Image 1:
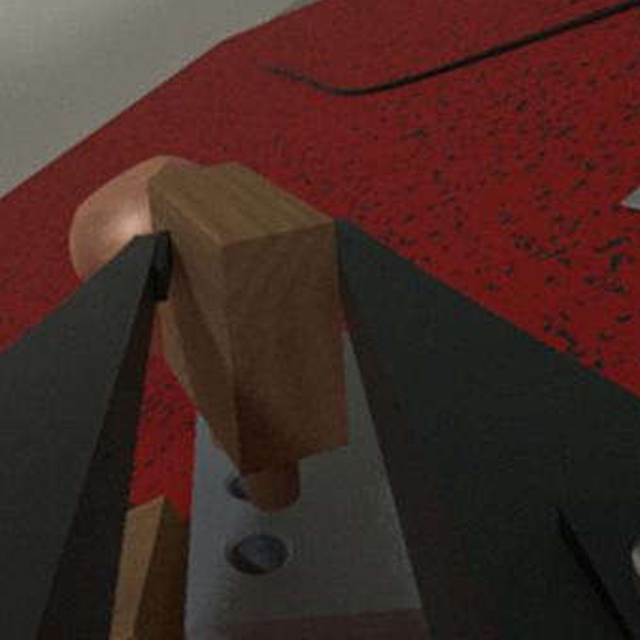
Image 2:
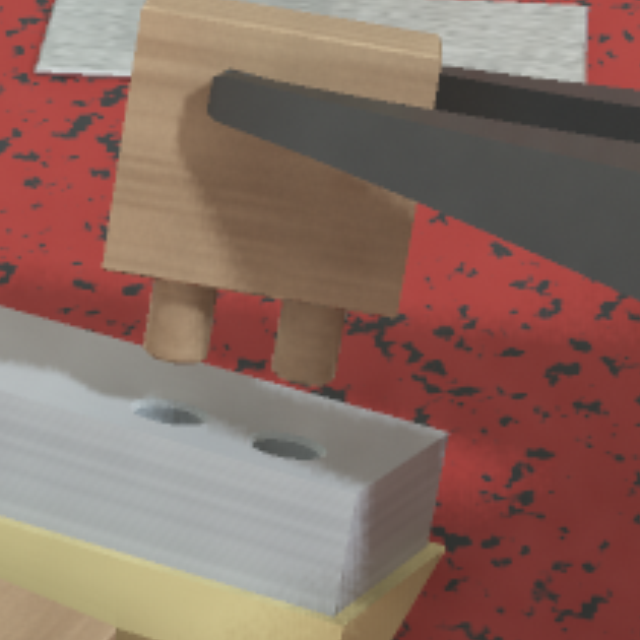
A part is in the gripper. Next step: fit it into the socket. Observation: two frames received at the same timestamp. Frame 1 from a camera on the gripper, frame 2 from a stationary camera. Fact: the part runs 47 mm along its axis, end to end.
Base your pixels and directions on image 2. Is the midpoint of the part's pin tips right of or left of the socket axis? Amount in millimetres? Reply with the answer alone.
0 mm

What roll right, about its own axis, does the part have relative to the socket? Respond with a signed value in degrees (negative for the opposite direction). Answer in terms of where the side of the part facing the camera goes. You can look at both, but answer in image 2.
20

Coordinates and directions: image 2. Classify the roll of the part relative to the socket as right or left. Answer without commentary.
right

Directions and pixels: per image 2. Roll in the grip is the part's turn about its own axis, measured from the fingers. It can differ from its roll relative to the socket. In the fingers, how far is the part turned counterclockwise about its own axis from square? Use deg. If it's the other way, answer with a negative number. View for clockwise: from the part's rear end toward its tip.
20

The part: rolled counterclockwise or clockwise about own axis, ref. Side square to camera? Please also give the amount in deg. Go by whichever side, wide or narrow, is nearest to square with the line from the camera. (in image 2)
1 deg clockwise
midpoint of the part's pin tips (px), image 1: [254, 466]
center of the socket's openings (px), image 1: [256, 513]
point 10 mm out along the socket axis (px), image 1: [251, 459]
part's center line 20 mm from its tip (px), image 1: [244, 354]
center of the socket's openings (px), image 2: [227, 428]
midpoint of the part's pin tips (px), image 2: [238, 366]
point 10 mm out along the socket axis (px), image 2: [240, 357]
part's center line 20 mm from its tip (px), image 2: [262, 221]
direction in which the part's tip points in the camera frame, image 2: [-0.17, 0.96, 0.23]
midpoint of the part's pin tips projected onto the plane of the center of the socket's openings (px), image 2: [227, 427]
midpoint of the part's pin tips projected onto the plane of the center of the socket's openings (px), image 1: [258, 512]

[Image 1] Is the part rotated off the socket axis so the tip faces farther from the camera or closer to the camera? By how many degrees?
1 deg closer
